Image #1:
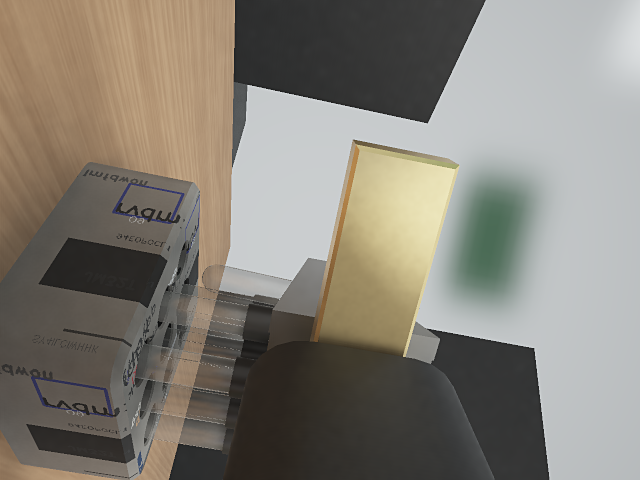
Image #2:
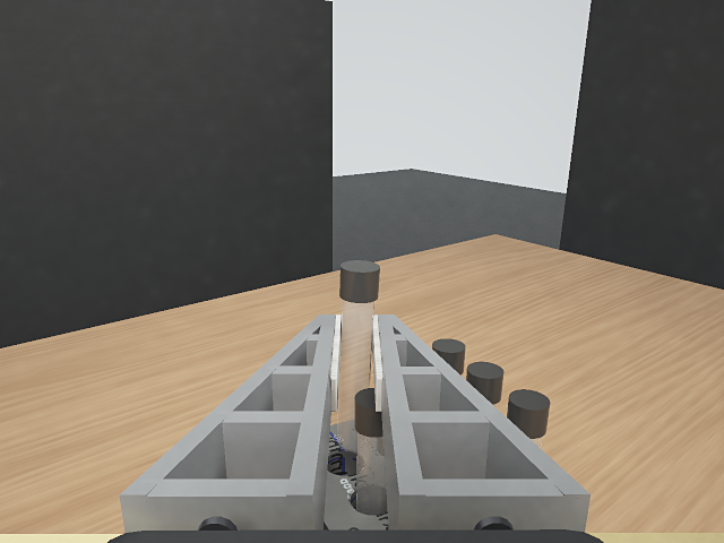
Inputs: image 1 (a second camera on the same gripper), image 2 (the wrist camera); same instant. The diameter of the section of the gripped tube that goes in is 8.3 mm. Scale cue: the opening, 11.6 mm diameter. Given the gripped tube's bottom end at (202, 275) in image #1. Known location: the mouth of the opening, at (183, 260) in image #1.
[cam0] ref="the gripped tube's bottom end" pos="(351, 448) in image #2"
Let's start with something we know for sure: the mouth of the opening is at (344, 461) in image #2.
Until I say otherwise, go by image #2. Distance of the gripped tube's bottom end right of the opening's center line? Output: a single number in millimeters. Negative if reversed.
1.9
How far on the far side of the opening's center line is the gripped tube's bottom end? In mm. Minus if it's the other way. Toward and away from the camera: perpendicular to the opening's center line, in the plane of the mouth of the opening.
-3.4
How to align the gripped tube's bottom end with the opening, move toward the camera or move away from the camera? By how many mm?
Away, 3.4 mm
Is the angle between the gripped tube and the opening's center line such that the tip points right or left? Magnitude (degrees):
Left, 1.8°
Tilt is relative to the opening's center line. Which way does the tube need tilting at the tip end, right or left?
Right
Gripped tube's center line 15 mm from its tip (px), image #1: (253, 286)
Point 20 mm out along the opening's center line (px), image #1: (250, 273)
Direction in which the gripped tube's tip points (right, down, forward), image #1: [-0.97, -0.22, -0.08]
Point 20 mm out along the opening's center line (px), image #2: (344, 400)
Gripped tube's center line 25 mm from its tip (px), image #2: (355, 368)
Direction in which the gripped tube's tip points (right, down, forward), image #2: [-0.05, 0.95, 0.32]
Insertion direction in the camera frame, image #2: [-0.02, 0.95, 0.31]
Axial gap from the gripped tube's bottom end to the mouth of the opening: 6.8 mm
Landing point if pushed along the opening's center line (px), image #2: (351, 469)
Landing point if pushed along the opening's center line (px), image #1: (179, 270)
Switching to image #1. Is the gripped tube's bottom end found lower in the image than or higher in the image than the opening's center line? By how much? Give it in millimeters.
Lower, 3.1 mm
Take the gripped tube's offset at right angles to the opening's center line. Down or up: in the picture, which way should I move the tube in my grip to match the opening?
up
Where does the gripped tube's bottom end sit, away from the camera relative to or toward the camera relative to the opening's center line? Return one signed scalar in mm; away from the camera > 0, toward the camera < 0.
-2.3
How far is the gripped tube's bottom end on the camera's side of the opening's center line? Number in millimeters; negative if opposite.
2.3
